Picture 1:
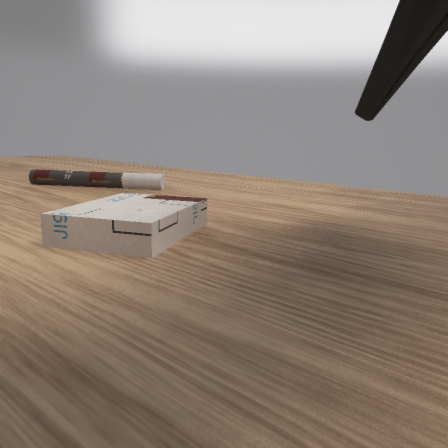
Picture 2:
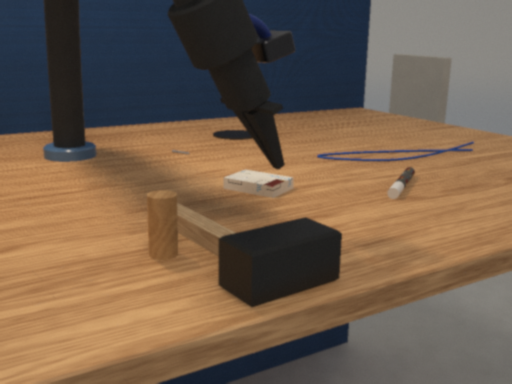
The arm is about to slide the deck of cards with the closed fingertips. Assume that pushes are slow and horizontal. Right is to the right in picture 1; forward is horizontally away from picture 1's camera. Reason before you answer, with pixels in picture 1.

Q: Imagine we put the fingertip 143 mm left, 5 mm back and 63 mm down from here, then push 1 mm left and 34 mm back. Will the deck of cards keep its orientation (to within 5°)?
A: Center of mass: [135, 219]
Path: [155, 204] to [145, 212]
The line of the push goes through the center of mass.
That leaves almost no lever to turn it.
Answer: Yes.
